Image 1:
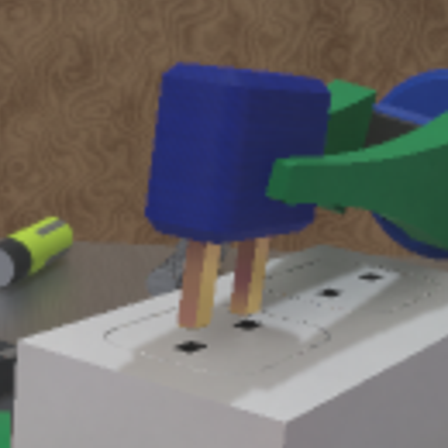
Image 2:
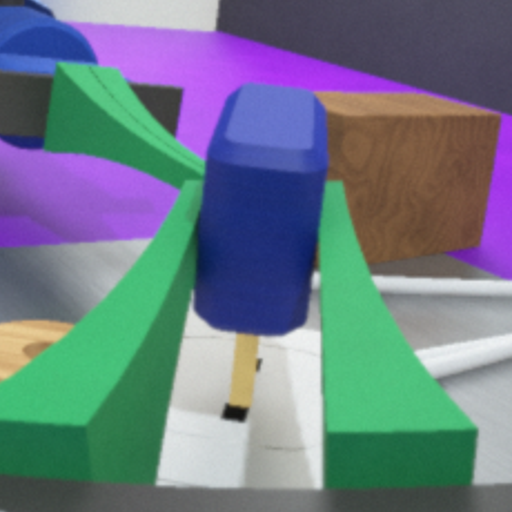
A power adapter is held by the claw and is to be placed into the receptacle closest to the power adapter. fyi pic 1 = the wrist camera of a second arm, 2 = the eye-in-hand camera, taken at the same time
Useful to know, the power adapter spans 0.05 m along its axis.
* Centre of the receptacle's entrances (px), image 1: (220, 335)
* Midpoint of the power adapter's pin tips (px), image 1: (219, 319)
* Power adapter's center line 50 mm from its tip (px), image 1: (253, 72)
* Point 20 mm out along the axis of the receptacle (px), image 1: (228, 239)
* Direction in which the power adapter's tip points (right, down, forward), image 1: [-0.11, 0.98, 0.18]
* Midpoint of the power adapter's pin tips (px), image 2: (245, 368)
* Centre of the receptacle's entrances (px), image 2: (242, 387)
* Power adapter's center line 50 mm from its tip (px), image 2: (273, 113)
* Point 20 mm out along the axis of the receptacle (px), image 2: (254, 289)
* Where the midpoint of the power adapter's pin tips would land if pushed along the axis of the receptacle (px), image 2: (243, 385)
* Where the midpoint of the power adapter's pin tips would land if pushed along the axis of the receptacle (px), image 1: (218, 336)
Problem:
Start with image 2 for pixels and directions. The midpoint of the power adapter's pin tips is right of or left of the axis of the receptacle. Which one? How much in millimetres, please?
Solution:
0 mm
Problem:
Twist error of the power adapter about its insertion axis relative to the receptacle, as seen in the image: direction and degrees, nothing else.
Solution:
counterclockwise 4°
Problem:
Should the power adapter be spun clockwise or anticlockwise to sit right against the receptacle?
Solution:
clockwise
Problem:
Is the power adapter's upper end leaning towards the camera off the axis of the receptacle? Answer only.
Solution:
Yes
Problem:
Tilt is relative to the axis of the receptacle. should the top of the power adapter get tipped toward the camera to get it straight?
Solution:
no
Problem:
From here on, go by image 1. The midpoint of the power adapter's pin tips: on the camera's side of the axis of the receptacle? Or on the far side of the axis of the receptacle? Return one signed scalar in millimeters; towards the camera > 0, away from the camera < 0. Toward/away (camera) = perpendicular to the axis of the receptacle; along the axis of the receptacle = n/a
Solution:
1
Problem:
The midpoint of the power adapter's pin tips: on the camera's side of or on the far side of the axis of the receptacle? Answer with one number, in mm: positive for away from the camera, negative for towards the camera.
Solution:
-1
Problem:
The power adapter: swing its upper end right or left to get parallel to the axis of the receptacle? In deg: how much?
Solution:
Left, 3 degrees
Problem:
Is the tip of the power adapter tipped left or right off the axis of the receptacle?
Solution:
Left
